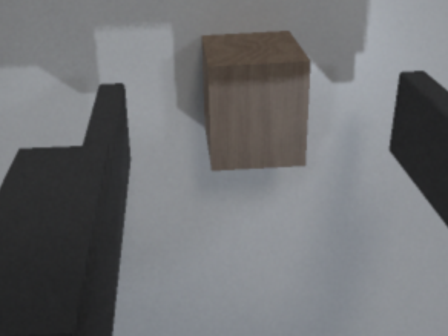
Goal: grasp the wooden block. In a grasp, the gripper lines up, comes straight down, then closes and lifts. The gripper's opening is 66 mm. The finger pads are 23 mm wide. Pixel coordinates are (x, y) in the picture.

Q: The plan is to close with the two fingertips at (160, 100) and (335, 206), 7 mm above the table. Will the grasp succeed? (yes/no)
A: no
